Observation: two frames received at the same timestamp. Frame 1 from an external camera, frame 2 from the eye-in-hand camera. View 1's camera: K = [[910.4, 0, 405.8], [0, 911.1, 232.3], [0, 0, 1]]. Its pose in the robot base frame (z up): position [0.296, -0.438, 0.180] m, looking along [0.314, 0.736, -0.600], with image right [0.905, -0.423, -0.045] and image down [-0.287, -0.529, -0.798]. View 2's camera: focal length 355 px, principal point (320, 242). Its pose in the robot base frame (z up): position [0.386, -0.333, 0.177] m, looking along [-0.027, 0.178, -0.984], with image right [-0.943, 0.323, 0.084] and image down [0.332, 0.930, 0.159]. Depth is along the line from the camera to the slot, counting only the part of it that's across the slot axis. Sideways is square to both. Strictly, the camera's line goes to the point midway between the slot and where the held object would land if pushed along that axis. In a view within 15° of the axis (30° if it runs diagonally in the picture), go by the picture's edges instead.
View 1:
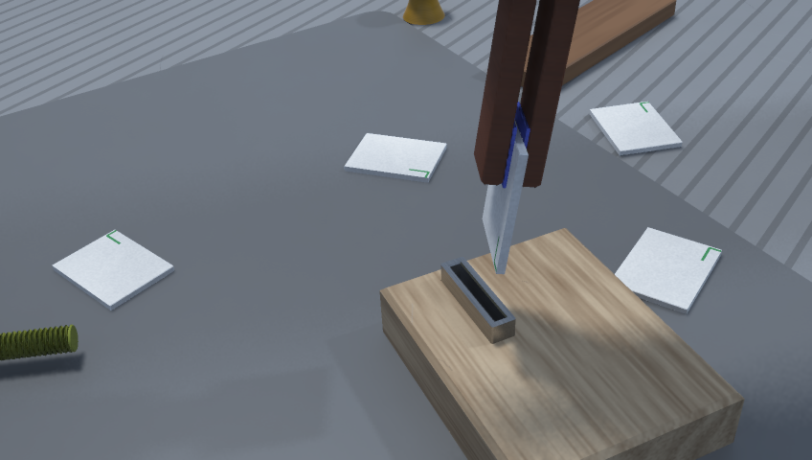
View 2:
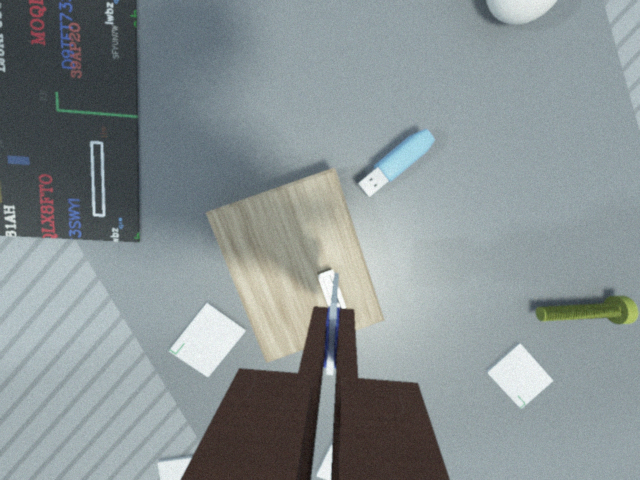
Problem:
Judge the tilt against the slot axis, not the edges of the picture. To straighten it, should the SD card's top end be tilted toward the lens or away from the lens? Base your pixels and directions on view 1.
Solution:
Toward the lens, 5 degrees.

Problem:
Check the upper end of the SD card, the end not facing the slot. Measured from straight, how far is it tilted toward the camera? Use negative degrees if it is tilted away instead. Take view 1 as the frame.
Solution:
-5°

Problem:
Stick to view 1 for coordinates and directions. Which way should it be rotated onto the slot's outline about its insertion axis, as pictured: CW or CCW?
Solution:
CCW

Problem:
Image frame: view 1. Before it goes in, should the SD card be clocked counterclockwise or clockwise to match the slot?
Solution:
counterclockwise

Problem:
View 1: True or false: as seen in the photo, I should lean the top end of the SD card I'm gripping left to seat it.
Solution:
True

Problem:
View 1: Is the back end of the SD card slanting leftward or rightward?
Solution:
It slants rightward.

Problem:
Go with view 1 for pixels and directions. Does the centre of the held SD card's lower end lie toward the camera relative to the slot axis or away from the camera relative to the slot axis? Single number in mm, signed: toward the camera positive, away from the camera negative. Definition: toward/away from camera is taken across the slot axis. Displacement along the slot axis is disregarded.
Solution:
6.2
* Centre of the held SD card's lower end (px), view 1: (492, 246)
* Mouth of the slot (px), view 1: (476, 290)
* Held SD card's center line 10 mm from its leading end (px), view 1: (499, 211)
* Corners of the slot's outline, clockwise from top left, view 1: (450, 265), (459, 262), (505, 316), (495, 320)
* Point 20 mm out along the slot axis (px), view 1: (476, 229)
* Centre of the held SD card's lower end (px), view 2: (334, 301)
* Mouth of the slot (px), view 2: (335, 301)
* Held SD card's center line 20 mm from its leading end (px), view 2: (333, 323)
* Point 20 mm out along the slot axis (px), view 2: (341, 318)
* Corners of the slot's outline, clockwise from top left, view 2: (323, 277), (329, 275), (347, 324), (340, 327)
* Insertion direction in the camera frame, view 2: [-0.08, -0.16, 0.98]
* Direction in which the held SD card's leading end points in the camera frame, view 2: [0.07, -0.21, 0.97]
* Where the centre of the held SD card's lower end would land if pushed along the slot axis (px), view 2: (329, 287)
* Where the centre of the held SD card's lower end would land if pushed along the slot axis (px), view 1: (491, 306)
